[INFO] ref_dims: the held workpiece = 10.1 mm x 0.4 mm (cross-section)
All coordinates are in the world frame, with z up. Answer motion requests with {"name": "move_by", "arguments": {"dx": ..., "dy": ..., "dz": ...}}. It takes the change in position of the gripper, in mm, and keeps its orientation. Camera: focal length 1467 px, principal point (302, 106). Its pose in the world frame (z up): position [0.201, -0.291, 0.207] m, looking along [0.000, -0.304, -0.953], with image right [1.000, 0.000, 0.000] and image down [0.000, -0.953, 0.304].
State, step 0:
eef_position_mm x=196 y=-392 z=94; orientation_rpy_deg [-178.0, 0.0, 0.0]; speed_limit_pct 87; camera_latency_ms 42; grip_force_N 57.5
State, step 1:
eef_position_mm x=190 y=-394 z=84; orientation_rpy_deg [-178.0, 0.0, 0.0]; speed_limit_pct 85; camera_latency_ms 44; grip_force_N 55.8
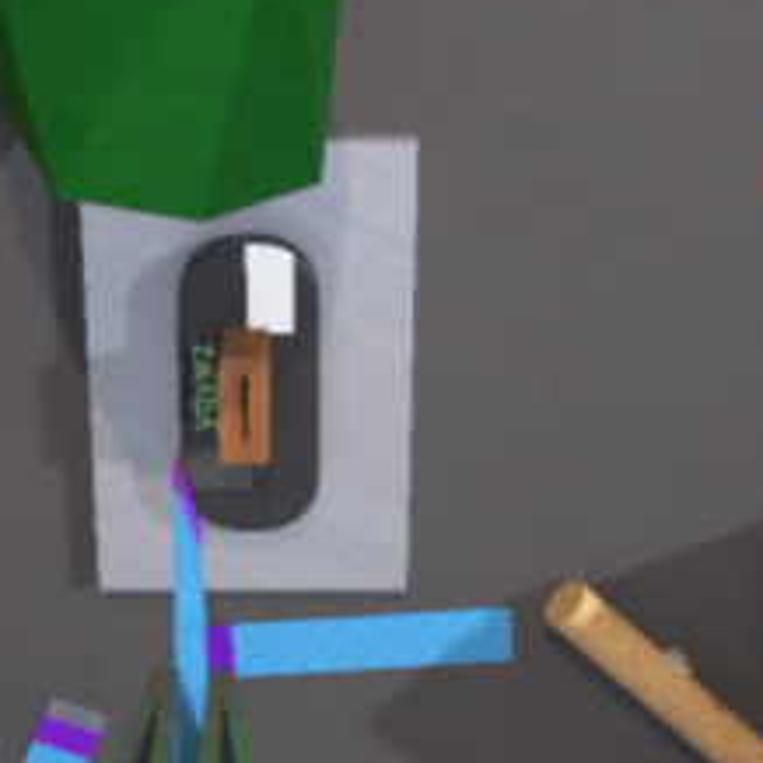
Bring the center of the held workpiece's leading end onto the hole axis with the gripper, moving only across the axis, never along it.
{"name": "move_by", "arguments": {"dx": 7, "dy": -1, "dz": 0}}

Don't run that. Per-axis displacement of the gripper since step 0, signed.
x=-6 y=-2 z=-10

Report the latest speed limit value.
85%
